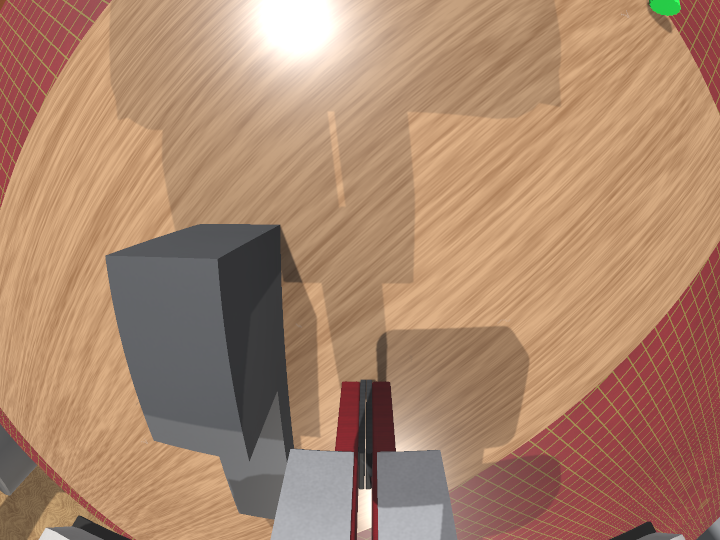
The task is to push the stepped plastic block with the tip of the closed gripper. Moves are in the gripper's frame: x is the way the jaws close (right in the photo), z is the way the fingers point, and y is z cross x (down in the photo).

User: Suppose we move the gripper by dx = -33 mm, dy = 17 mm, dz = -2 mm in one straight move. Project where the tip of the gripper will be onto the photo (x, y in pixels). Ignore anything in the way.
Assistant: (277, 431)

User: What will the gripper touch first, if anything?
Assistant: The stepped plastic block
